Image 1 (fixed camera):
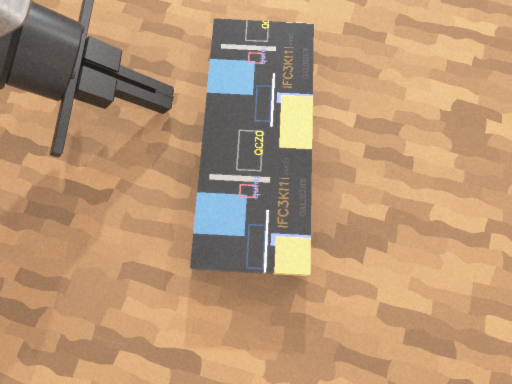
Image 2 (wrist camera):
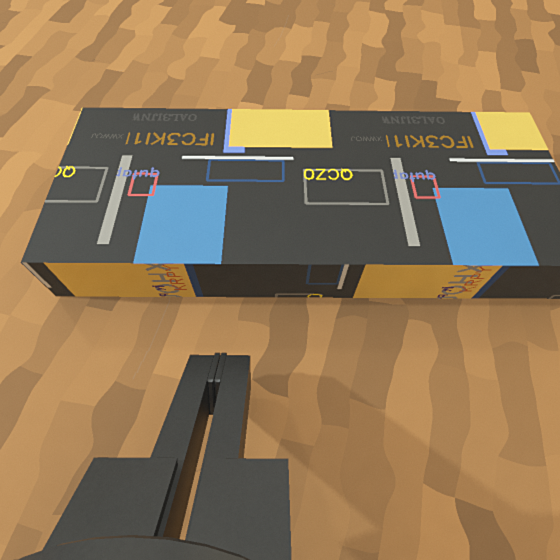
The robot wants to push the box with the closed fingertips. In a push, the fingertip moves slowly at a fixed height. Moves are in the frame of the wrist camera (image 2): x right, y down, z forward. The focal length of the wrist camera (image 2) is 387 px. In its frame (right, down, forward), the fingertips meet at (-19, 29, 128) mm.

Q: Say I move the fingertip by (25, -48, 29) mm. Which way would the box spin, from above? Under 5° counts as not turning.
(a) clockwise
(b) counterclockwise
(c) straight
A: c
